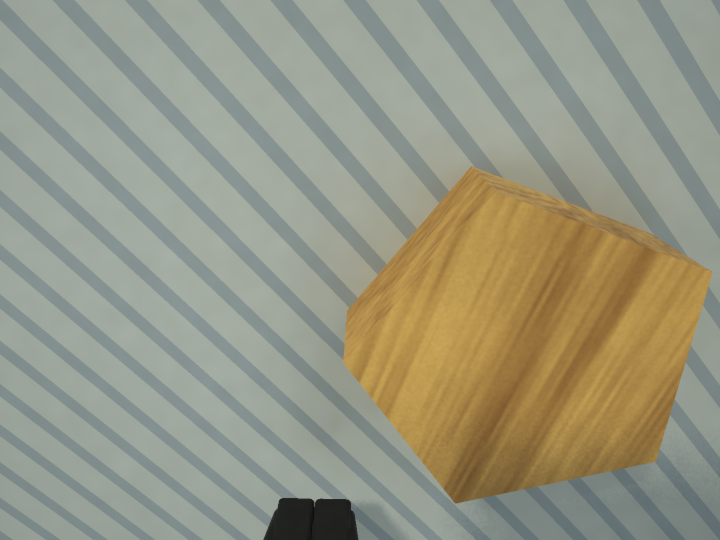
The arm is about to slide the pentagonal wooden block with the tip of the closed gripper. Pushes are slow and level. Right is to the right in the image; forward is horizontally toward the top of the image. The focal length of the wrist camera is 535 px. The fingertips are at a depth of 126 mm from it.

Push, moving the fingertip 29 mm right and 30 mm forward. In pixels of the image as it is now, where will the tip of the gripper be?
(445, 407)

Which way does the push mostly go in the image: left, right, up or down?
right

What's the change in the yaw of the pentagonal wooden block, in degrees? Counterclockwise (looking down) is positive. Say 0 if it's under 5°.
0

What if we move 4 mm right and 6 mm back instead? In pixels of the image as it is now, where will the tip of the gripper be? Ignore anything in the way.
(332, 533)
